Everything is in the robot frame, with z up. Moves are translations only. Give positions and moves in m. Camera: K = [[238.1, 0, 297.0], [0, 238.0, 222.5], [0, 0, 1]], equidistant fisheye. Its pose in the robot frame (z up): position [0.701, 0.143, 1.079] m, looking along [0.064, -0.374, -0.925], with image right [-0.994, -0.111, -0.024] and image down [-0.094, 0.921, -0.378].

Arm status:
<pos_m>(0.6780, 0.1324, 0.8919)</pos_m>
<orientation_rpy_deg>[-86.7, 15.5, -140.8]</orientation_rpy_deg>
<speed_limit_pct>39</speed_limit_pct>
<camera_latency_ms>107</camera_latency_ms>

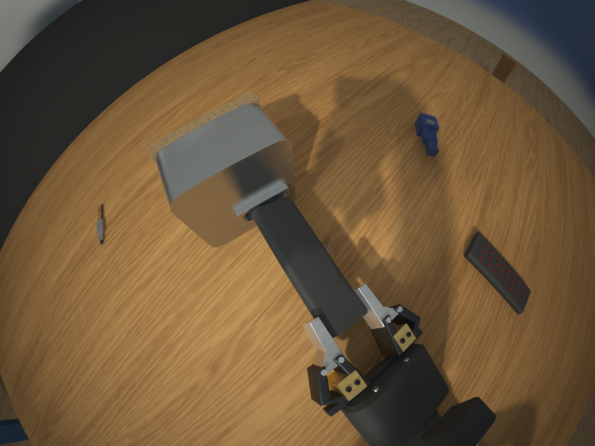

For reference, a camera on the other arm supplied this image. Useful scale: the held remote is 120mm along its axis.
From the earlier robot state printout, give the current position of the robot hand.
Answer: (0.6780, 0.1324, 0.8919)
